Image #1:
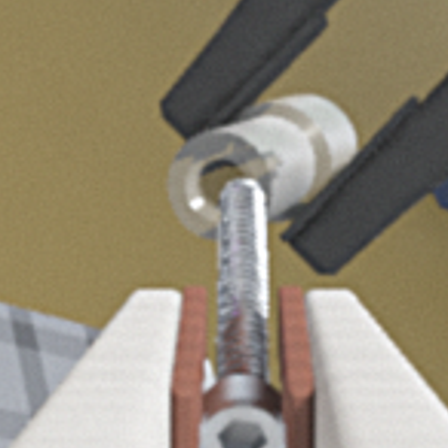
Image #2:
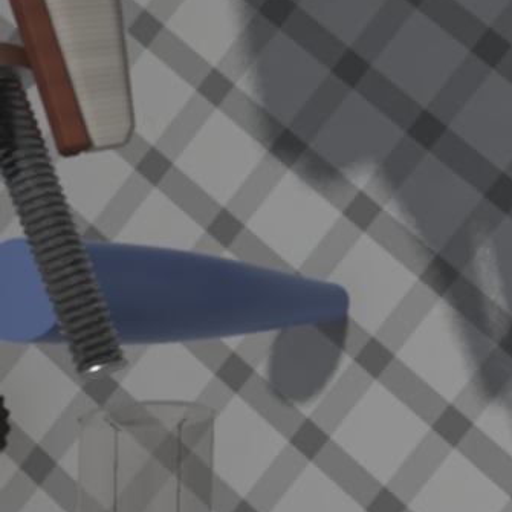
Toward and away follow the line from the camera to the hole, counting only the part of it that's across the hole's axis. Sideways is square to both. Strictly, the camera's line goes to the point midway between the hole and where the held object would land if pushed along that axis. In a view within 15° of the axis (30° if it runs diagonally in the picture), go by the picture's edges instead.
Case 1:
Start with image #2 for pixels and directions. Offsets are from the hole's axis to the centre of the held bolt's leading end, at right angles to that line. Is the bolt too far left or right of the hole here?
left
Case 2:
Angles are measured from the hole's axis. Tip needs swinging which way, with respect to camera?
Away from the camera.
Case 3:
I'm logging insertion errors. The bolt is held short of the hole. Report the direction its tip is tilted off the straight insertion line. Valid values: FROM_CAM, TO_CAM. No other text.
TO_CAM
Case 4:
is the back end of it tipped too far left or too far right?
left
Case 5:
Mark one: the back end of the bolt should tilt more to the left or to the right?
right
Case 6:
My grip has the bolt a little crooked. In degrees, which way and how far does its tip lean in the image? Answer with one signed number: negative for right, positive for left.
-18°
